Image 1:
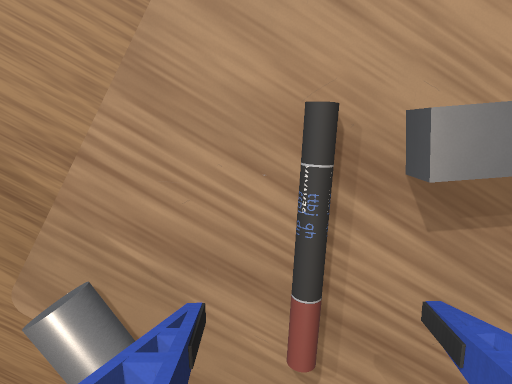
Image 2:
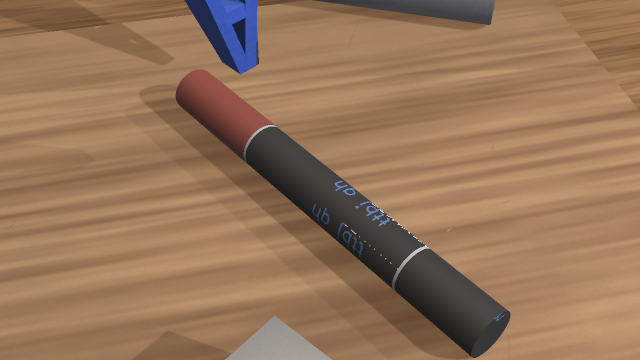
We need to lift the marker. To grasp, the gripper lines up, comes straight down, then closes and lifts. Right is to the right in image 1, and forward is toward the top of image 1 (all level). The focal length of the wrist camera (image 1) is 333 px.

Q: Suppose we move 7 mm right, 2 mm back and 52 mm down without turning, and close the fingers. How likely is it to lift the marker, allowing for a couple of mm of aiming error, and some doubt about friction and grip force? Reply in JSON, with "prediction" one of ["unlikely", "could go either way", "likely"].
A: {"prediction": "unlikely"}

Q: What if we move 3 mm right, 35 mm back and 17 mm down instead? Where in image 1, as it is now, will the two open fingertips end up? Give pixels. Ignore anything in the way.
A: (223, 371) and (400, 370)

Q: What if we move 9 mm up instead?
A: (200, 329) and (436, 327)
